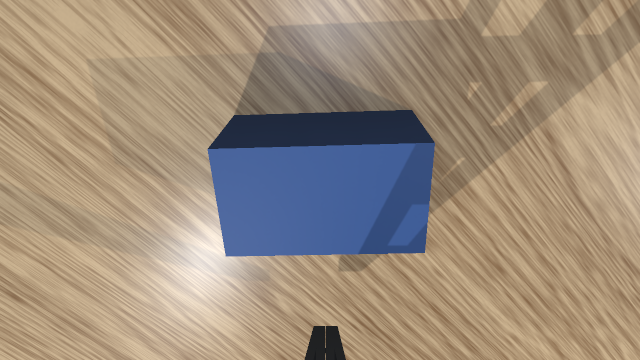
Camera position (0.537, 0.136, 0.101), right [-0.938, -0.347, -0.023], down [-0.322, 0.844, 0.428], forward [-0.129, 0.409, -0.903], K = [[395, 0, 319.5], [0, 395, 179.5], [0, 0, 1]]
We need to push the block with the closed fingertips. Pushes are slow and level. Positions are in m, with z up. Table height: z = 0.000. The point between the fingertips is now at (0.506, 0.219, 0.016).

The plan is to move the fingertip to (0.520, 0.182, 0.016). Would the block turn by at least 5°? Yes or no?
No

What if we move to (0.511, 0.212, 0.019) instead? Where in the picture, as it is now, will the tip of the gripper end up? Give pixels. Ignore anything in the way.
(316, 317)
